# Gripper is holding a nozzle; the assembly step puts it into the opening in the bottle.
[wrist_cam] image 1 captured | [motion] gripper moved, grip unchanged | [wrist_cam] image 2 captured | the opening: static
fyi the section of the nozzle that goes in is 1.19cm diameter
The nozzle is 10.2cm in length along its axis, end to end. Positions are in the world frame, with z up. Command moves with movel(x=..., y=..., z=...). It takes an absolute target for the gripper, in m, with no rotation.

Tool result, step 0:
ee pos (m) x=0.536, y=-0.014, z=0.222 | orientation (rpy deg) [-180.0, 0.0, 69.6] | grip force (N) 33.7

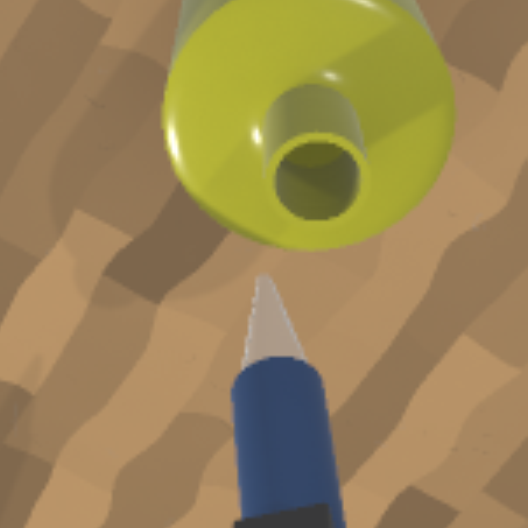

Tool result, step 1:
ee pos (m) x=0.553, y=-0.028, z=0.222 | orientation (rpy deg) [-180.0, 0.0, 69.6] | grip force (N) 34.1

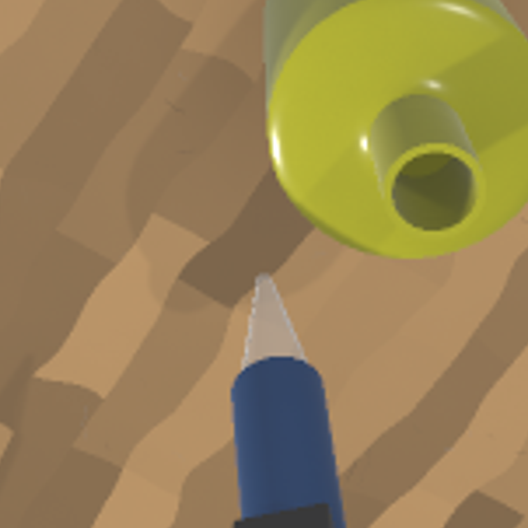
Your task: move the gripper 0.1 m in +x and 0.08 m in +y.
movel(x=0.653, y=0.052, z=0.222)
